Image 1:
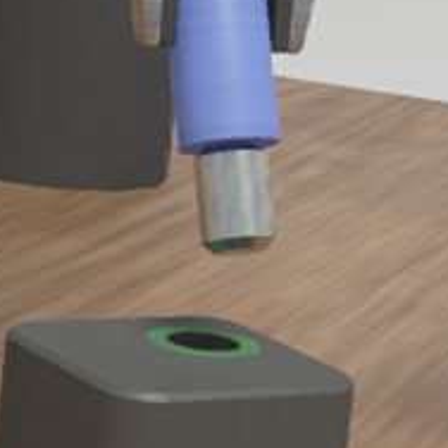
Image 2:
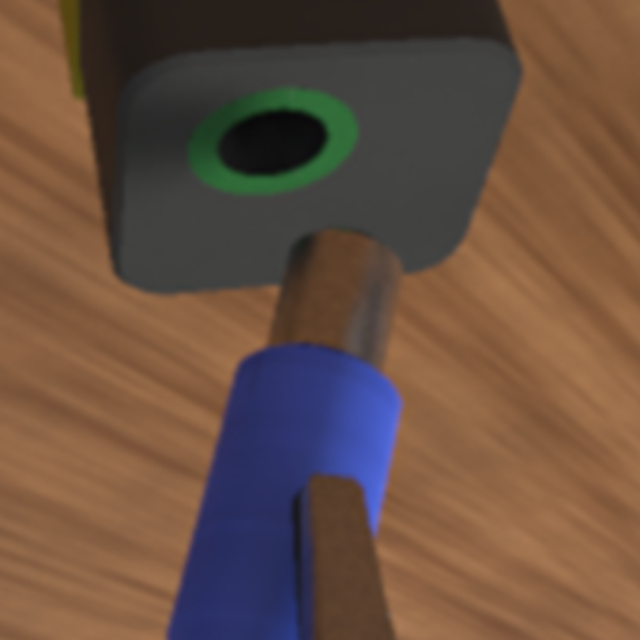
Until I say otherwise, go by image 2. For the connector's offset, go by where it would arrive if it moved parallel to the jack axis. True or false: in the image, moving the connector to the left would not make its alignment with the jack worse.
True
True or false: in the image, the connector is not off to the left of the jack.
True
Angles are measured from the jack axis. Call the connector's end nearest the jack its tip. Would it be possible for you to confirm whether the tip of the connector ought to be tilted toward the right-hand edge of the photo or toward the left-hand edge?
It ought to be tilted toward the left-hand edge.
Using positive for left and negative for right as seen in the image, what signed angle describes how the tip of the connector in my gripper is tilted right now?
-21°
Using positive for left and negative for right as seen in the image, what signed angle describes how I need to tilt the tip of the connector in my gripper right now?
21°
